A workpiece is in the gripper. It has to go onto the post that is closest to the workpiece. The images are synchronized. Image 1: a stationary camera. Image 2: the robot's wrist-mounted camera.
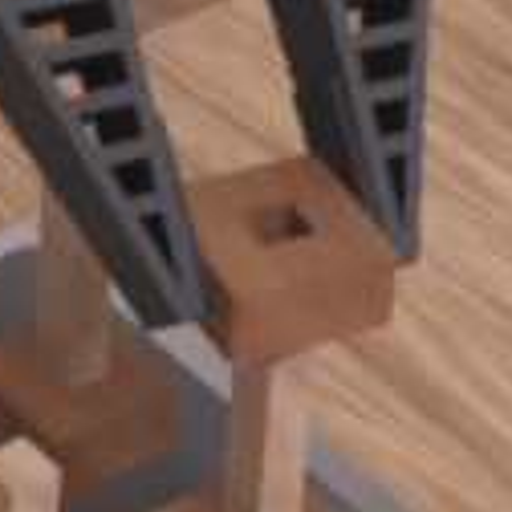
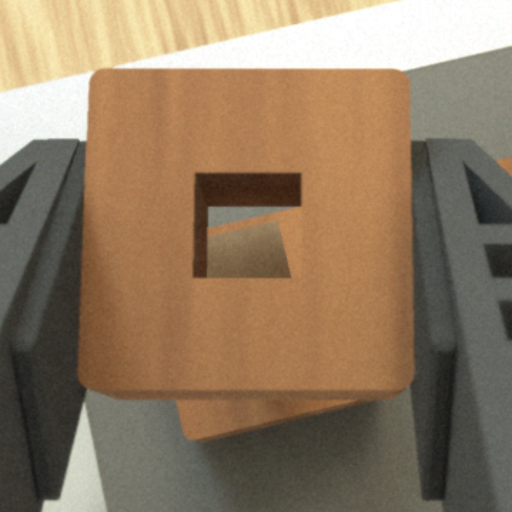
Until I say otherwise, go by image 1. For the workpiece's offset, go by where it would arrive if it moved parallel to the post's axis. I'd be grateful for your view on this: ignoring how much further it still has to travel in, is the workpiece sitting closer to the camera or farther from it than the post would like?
closer
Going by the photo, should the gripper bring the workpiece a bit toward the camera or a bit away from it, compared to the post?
A bit away from the camera, 0.7 mm.
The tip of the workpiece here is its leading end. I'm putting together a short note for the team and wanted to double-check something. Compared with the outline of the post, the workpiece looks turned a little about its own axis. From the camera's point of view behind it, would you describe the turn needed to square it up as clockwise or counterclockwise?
Counterclockwise
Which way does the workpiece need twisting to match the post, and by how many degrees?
Counterclockwise, 13.6°
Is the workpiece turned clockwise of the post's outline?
Yes.
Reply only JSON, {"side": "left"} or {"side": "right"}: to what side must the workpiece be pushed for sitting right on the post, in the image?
{"side": "right"}
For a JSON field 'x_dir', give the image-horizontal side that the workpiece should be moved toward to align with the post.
right
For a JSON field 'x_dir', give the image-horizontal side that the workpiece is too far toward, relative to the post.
left
